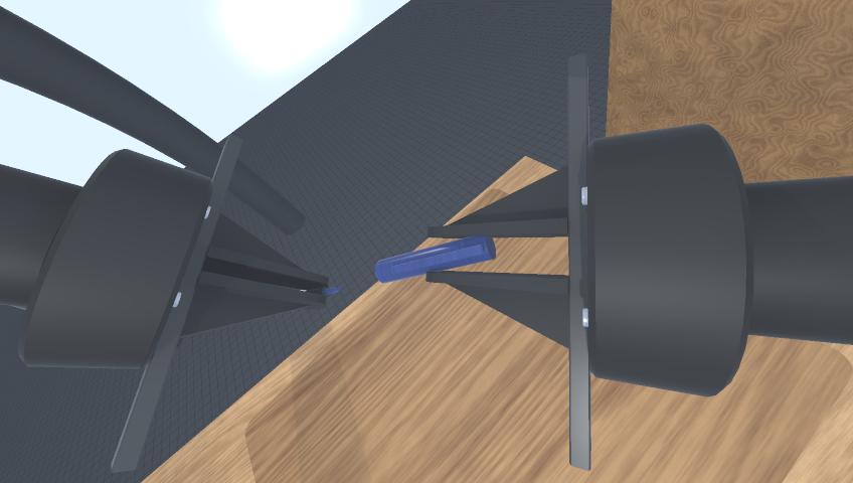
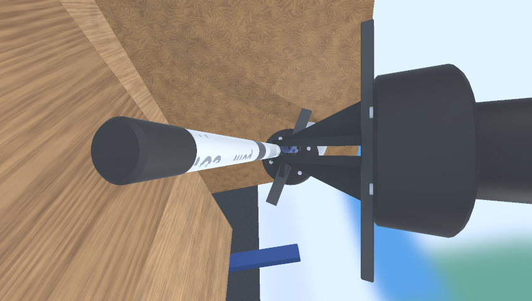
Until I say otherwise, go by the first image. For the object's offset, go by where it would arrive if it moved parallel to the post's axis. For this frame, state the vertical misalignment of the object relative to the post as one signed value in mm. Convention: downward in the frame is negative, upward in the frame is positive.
+3.4 mm

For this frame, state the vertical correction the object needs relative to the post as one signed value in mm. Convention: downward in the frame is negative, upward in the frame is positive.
-3.4 mm
